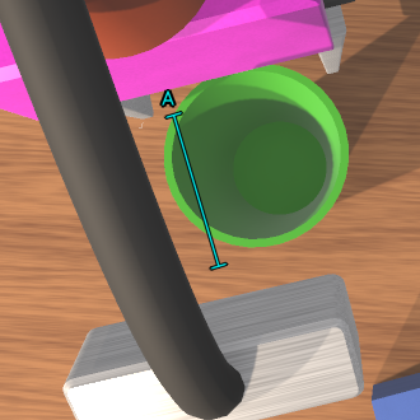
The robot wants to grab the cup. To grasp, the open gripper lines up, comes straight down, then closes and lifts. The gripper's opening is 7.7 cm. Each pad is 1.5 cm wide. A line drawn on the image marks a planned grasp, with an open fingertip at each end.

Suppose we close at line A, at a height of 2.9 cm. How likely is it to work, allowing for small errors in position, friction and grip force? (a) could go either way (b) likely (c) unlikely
c
